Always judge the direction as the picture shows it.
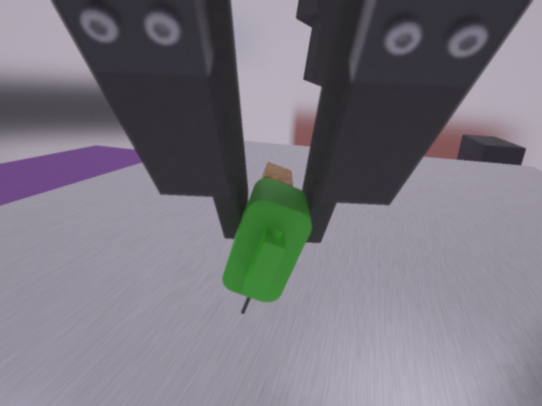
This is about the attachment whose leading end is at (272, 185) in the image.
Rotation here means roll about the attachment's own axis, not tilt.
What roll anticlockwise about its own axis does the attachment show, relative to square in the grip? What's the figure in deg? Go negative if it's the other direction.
-18.2
